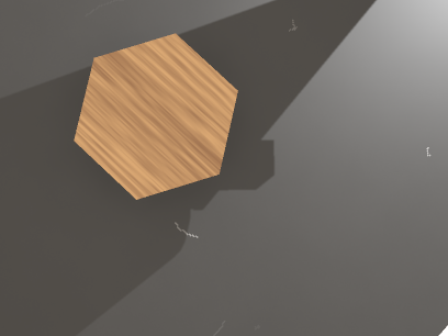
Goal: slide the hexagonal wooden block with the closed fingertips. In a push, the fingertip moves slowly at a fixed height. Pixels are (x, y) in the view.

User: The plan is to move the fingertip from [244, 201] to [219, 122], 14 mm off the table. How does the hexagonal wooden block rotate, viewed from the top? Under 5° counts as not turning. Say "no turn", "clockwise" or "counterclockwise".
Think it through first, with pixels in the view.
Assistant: In the view, it goes mostly up.
The center of mass is at [157, 117].
The push's line passes right of the center of mass.
Pushing up, right of the center of mass, turns it counterclockwise.
Answer: counterclockwise
